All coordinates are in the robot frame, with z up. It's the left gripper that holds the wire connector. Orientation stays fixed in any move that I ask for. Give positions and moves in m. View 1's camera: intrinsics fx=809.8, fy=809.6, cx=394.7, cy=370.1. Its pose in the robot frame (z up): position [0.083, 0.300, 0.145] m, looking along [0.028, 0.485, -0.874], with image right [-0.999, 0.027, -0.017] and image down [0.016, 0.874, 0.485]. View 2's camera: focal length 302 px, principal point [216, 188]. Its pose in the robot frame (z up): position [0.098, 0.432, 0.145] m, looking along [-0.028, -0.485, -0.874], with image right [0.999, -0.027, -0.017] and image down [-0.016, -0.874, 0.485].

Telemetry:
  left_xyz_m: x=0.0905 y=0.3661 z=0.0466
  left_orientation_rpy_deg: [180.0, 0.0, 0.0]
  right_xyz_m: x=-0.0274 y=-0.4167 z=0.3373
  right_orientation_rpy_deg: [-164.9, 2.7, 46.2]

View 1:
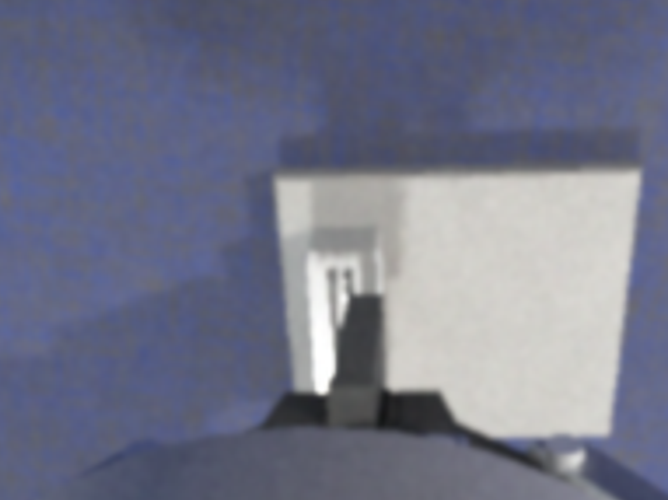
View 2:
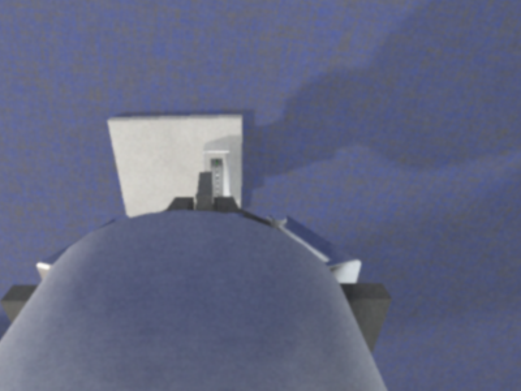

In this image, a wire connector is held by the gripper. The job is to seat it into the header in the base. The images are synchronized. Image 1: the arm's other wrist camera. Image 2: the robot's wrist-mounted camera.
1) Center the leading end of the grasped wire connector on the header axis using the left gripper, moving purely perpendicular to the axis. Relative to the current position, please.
x=0.0045 y=0.0012 z=0.0000

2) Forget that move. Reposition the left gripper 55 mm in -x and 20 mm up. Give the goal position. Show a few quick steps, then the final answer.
Now at x=0.0905 y=0.3661 z=0.0466
Move by x=-0.0550 y=0.0000 z=0.0200
x: 0.0905 - 0.0550 = 0.0355
y: 0.3661 + 0.0000 = 0.3661
z: 0.0466 + 0.0200 = 0.0666
So: x=0.0355 y=0.3661 z=0.0666
